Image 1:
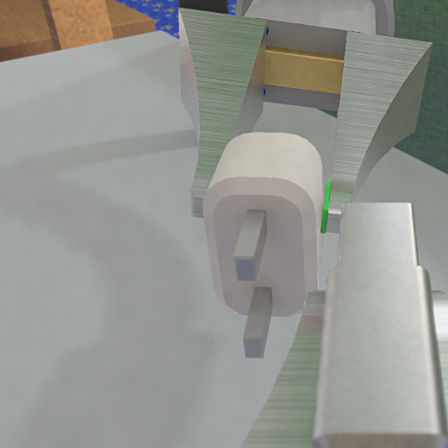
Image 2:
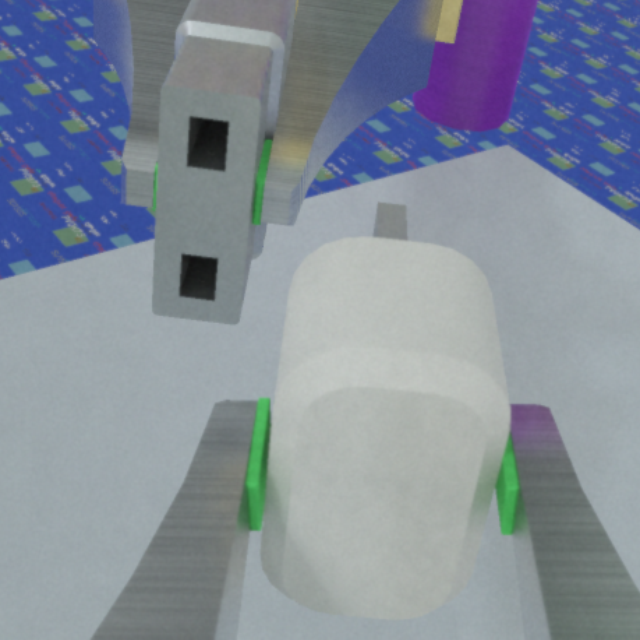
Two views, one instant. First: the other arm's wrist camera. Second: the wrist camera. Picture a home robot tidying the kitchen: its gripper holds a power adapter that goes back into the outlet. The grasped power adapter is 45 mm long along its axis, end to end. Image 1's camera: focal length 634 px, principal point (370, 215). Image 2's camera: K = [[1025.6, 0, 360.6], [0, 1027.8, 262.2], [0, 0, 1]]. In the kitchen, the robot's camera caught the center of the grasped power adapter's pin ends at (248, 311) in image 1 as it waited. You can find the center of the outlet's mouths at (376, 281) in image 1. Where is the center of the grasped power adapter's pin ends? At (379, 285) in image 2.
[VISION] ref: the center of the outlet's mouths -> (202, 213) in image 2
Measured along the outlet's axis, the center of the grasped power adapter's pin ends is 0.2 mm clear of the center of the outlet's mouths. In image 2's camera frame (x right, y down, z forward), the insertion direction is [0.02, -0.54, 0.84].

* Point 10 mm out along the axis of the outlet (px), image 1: (376, 252)
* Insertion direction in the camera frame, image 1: [0.00, 0.55, -0.83]
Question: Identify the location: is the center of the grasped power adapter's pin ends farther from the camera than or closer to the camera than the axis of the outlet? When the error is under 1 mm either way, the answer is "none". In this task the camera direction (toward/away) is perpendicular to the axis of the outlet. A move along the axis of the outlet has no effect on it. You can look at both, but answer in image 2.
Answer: Farther
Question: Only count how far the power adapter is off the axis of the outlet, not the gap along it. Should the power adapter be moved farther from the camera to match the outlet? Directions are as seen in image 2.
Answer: No
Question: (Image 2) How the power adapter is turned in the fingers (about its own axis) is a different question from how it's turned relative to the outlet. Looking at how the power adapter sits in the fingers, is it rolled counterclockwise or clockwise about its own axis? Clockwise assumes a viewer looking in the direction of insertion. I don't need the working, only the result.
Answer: Clockwise
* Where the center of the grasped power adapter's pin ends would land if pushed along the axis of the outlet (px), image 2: (379, 284)
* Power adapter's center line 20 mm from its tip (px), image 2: (379, 369)
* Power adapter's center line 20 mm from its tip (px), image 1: (262, 253)
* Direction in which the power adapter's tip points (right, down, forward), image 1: [0.00, 0.55, -0.83]
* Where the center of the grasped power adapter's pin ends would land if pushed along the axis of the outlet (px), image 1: (248, 312)
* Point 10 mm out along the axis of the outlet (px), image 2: (191, 250)
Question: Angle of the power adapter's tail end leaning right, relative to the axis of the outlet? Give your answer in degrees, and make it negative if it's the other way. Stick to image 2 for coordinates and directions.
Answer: 0
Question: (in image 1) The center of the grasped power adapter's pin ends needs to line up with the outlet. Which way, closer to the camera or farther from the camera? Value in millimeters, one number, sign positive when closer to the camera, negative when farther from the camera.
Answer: 11.7
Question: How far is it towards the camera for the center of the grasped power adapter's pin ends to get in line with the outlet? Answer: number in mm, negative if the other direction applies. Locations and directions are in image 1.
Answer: 11.7
